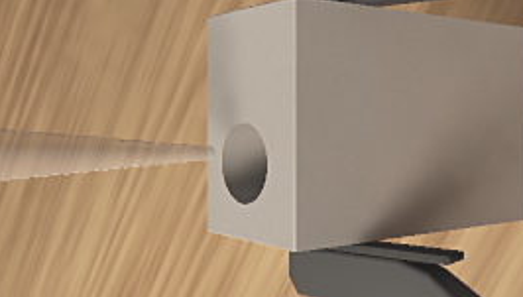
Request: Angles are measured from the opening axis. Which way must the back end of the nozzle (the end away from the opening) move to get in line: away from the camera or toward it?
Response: Away from the camera
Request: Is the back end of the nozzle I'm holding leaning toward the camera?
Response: Yes.
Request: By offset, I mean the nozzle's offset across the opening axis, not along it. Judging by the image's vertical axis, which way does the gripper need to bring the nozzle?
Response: Down
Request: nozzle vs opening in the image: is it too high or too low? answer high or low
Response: high
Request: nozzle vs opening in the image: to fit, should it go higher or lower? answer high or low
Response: low
